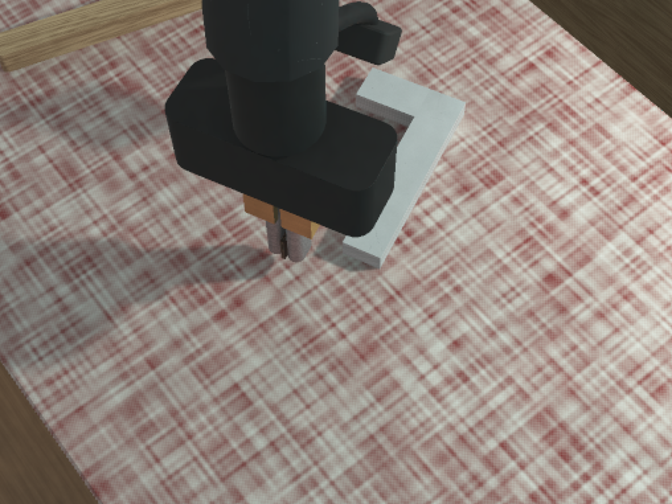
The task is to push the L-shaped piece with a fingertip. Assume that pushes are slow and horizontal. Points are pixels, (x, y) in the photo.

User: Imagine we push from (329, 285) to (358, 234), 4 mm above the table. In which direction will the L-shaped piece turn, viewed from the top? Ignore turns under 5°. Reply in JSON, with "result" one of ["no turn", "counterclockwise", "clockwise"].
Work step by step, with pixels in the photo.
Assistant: In the photo, it goes mostly up.
The center of mass is at (402, 156).
The push's line passes through the center of mass.
Pushing up, through the center of mass, slides it with almost no turn.
Answer: {"result": "no turn"}
